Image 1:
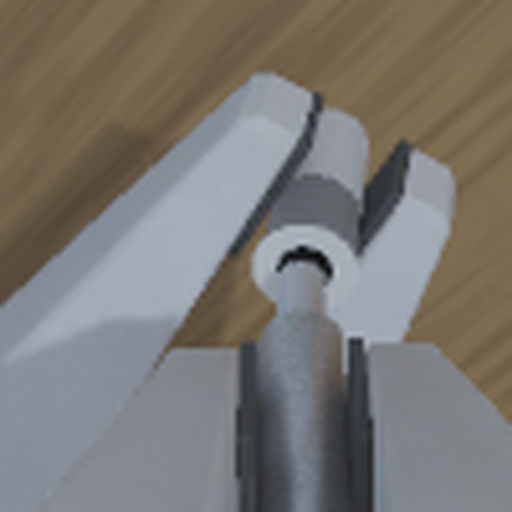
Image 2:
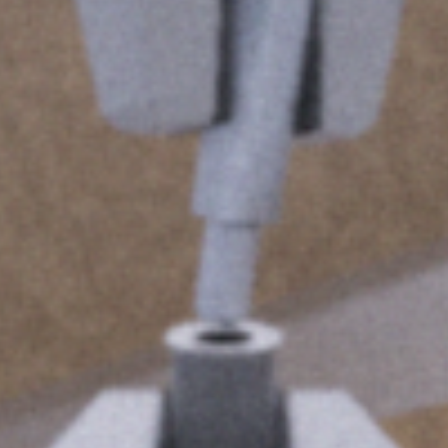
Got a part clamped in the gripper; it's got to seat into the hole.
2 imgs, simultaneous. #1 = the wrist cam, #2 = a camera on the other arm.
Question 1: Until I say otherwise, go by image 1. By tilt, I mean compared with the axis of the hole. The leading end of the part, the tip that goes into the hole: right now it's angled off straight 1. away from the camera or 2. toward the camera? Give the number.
2
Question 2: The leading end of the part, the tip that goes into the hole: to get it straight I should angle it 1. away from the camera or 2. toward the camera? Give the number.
1
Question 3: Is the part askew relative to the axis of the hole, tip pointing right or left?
Left
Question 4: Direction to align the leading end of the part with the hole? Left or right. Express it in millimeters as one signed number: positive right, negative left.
0
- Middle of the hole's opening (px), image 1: (305, 269)
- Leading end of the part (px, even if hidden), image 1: (300, 277)
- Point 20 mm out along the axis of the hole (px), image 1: (284, 383)
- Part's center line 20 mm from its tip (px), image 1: (303, 402)
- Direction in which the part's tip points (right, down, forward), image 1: [-0.02, -0.60, 0.80]
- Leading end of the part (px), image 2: (220, 321)
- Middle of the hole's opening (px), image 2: (223, 336)
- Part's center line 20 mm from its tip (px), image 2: (248, 125)
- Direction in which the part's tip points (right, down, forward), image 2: [-0.13, 0.96, 0.24]
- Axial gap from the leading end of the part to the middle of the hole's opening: 2 mm
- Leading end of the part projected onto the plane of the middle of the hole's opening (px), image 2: (220, 337)
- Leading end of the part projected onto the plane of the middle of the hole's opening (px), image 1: (302, 269)
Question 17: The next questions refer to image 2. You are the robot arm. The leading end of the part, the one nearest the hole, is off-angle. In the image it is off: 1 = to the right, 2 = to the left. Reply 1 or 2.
2
